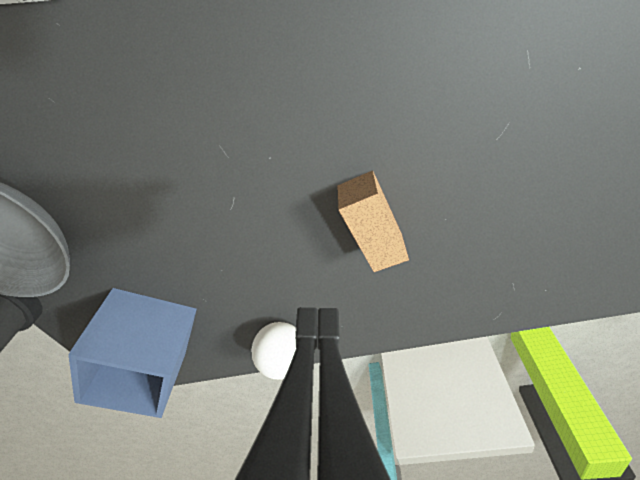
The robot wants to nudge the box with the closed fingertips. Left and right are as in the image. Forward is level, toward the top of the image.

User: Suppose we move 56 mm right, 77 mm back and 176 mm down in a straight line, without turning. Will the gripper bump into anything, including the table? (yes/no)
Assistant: yes
